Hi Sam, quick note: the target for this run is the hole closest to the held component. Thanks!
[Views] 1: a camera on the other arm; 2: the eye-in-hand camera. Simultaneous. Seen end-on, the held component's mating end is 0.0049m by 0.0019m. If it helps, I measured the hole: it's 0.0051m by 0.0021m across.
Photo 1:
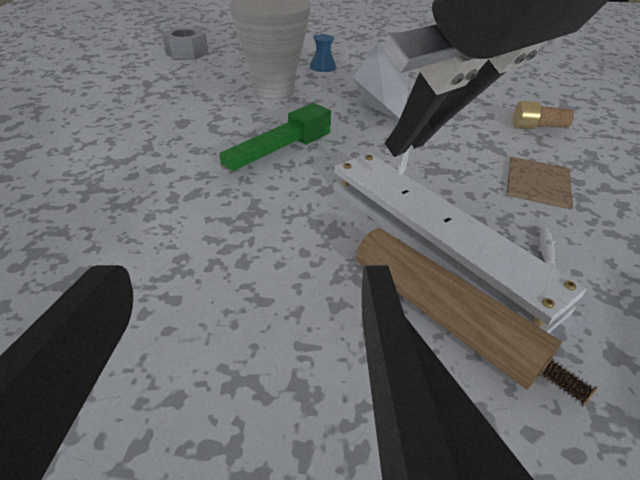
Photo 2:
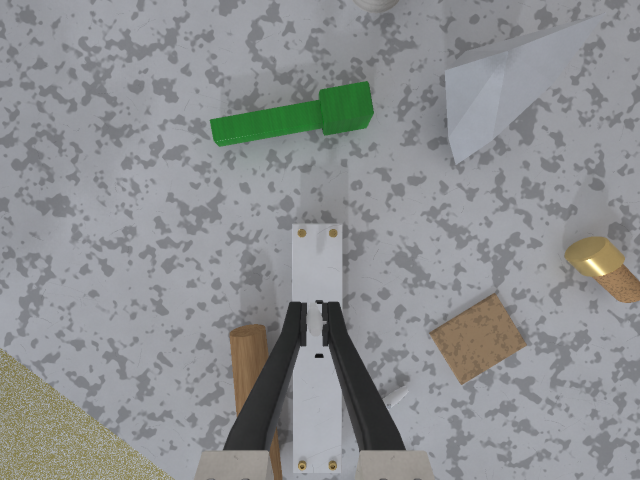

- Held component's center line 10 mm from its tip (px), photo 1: (403, 158)
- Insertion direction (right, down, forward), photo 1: [-0.03, 0.75, 0.66]
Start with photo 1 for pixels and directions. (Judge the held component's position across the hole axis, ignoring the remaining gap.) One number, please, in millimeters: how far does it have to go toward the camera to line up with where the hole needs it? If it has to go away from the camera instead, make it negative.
-1 mm
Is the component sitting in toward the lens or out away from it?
in
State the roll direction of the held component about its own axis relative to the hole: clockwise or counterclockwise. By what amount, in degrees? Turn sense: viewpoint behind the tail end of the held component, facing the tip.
Can't tell exactly from this view: probably between 4 degrees clockwise and 24 degrees counterclockwise. I'd look again from closer, or from another side.
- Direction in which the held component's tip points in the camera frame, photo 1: [-0.05, 0.76, 0.64]
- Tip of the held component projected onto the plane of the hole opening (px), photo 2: (312, 297)
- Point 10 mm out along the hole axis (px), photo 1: (407, 177)
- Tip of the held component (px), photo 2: (312, 303)
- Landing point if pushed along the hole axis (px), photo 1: (397, 192)
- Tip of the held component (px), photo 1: (400, 174)
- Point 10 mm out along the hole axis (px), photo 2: (319, 306)
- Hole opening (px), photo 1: (405, 191)
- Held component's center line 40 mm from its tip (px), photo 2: (315, 330)
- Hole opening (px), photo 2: (319, 302)
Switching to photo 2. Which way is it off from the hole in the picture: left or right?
Left
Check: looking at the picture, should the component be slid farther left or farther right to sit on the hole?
Farther right
